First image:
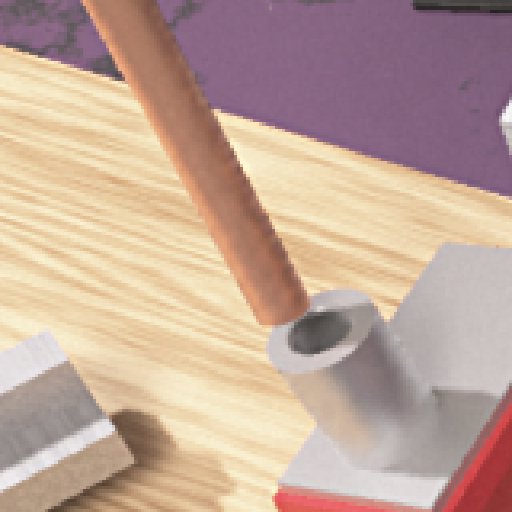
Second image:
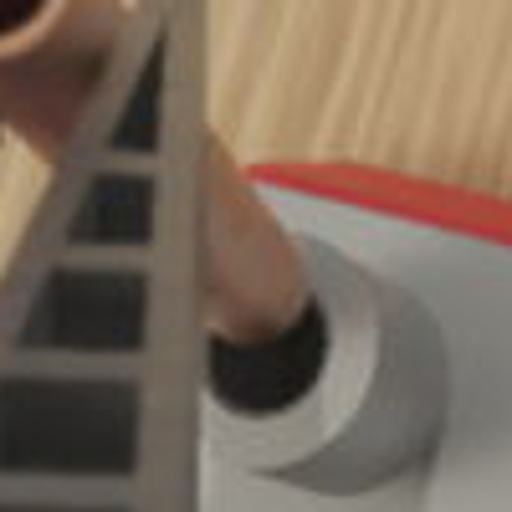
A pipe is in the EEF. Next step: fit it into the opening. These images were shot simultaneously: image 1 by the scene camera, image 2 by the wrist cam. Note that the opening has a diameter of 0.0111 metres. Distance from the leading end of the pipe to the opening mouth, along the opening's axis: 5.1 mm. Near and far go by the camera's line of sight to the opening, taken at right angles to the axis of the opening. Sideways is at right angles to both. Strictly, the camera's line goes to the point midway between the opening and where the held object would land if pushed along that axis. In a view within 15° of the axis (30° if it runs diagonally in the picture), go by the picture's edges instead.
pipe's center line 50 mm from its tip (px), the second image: (161, 178)
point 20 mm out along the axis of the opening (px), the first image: (263, 247)
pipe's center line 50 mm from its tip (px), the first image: (147, 54)
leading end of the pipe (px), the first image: (284, 310)
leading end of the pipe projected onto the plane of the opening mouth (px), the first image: (299, 331)
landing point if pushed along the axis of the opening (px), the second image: (270, 295)
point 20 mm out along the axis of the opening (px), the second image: (190, 313)
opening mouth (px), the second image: (264, 346)
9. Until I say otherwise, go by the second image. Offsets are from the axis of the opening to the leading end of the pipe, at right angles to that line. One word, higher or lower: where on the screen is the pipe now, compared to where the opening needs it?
higher
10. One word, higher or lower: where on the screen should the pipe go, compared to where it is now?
lower
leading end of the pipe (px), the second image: (252, 286)
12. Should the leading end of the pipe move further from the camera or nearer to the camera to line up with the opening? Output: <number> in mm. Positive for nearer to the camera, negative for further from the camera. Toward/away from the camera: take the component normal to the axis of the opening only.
+2
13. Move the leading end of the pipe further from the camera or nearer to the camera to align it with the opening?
nearer
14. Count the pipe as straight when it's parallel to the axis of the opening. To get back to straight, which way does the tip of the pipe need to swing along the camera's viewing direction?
Toward the camera
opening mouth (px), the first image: (320, 329)
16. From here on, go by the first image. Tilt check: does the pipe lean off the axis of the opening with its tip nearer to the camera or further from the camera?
nearer
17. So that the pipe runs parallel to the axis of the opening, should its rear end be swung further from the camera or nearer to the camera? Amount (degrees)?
nearer, 8°
